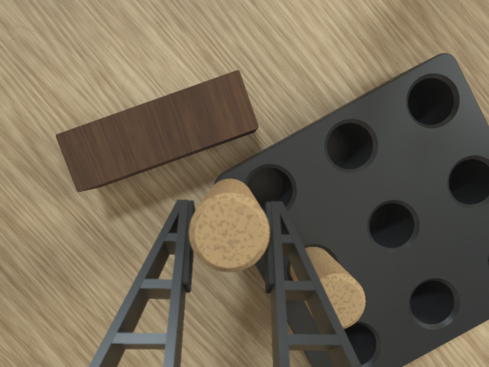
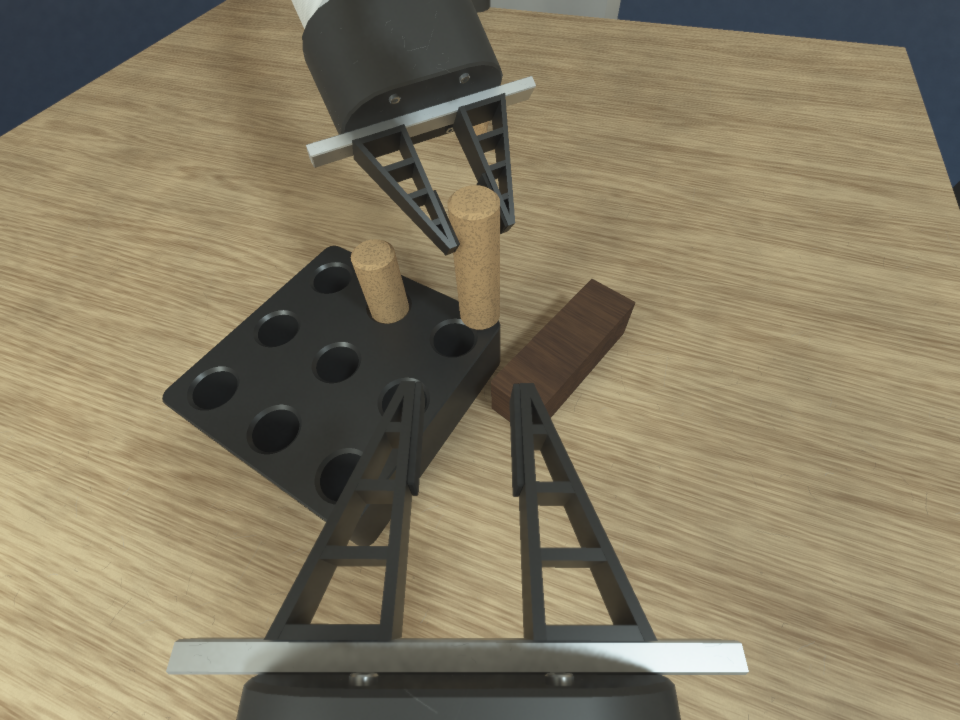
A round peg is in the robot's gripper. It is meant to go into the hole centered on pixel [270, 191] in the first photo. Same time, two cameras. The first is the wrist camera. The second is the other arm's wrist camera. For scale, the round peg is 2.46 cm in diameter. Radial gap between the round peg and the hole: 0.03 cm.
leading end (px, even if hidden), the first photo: (230, 201)
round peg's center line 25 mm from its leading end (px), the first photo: (229, 207)
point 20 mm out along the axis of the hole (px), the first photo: (274, 194)
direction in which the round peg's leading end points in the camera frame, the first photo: [-0.02, -0.06, 1.00]
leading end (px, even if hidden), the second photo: (480, 315)
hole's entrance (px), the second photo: (453, 337)
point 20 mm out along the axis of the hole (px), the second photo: (450, 316)
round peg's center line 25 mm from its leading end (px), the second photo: (478, 288)
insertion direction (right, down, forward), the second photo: [0.04, 0.55, 0.83]
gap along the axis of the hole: 0.15 cm
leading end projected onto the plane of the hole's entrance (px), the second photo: (480, 317)
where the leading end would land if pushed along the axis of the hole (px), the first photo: (230, 201)
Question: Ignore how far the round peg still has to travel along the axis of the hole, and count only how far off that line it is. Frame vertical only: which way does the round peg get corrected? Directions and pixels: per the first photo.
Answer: Toward the top
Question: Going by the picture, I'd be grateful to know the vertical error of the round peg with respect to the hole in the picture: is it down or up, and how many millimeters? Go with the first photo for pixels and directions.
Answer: Down, 5.4 mm
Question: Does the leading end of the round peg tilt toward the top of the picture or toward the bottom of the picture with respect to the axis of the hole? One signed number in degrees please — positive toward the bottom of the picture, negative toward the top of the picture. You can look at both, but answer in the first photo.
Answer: 0
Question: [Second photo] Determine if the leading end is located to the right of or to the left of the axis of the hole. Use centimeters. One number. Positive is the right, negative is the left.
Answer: 1.76
